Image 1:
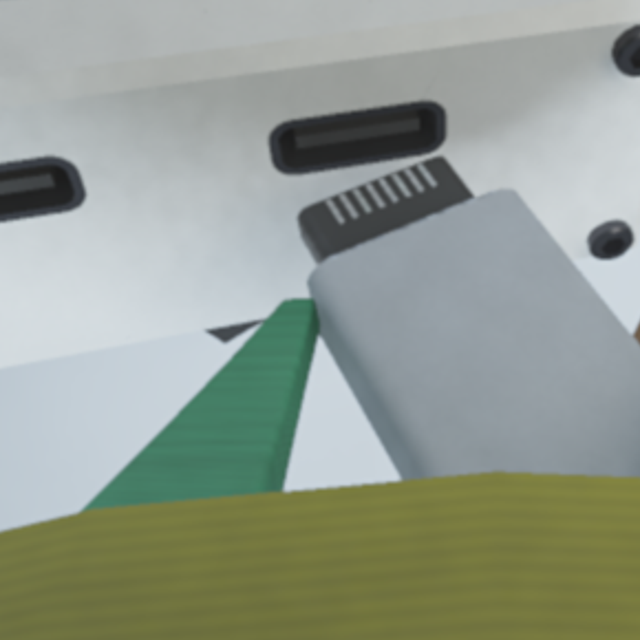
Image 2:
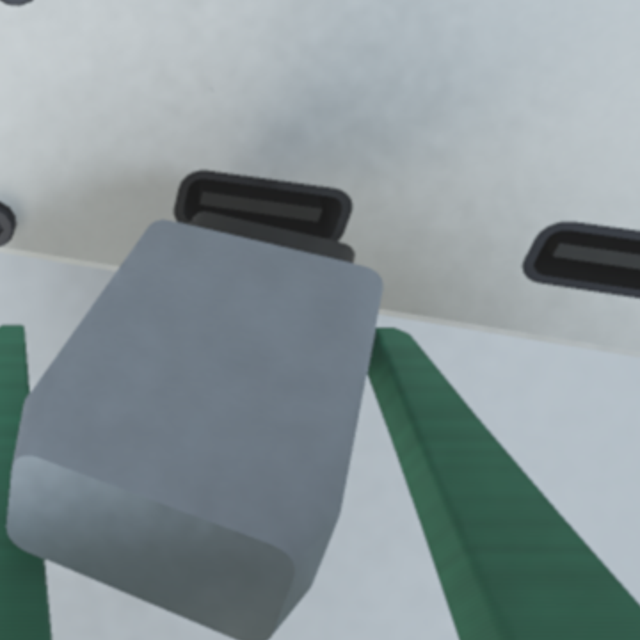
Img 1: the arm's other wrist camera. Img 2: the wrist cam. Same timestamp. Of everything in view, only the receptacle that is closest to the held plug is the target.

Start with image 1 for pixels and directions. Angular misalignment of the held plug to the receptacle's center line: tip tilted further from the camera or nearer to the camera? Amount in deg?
2° nearer
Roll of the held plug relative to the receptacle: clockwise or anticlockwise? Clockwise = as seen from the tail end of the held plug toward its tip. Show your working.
Across its tip, its midline runs from [297, 227] to [446, 168]
Matched to the receptacle, that would run from [297, 225] to [446, 170]
So it's rolled about 2° anticlockwise
Final answer: anticlockwise
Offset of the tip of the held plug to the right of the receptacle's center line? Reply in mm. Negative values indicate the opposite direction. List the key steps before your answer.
Tip at [374, 197], receptacle at [359, 138]
Gap along the axis ≈ 9.1 mm
Pushed straight in, it lands at [358, 138]
Its miss has a component of 1.5 px to the left
Scale that way ≈ 9.41 px/mm
Offset = 1.5 / 9.41 = 0.2 mm
Final answer: -0.2
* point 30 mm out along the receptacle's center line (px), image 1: [419, 358]
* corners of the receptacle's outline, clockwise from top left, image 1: [276, 129], [436, 105], [437, 146], [283, 170]
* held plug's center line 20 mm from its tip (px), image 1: [468, 336]
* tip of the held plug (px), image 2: [268, 248]
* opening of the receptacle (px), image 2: [260, 209]
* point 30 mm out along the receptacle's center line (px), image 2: [284, 363]
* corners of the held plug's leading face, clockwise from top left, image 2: [195, 208], [359, 245], [344, 290], [186, 251]
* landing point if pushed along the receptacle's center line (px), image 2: [261, 209]
